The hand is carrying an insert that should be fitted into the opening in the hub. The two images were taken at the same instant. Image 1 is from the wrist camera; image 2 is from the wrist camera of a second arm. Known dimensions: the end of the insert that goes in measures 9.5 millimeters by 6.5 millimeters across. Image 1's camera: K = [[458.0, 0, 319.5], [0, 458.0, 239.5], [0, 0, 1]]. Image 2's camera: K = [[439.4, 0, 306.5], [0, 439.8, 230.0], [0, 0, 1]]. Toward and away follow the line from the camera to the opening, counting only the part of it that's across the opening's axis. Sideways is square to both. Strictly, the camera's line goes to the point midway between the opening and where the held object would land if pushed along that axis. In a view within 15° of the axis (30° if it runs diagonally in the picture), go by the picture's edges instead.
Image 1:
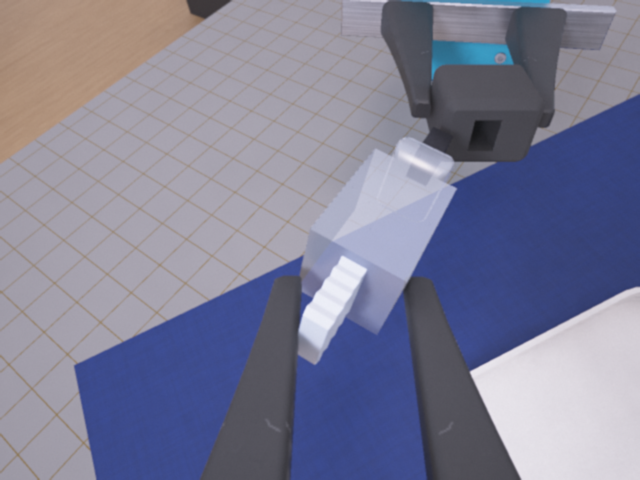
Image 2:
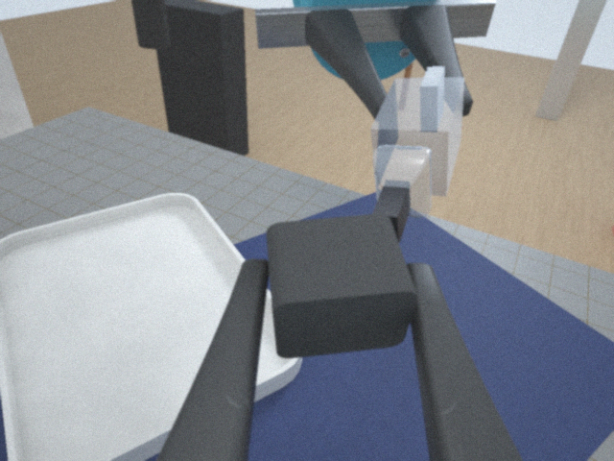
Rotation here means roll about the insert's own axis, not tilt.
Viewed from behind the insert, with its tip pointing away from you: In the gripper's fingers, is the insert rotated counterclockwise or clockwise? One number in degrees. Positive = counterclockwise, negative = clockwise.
-11.4

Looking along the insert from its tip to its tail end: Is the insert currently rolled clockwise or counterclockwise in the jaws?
Counterclockwise
